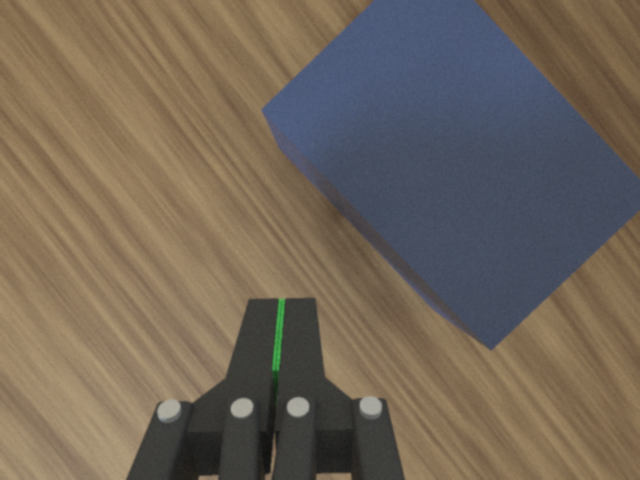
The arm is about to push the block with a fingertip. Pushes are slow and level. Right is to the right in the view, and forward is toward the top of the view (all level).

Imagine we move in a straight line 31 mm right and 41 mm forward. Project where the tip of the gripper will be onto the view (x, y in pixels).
[389, 178]

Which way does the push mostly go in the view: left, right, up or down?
up

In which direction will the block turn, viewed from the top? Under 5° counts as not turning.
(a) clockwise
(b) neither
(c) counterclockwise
a

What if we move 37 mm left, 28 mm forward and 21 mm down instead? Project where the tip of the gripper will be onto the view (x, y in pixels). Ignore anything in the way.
[178, 223]

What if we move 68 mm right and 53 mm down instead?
[457, 292]

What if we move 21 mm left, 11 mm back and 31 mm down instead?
[232, 331]
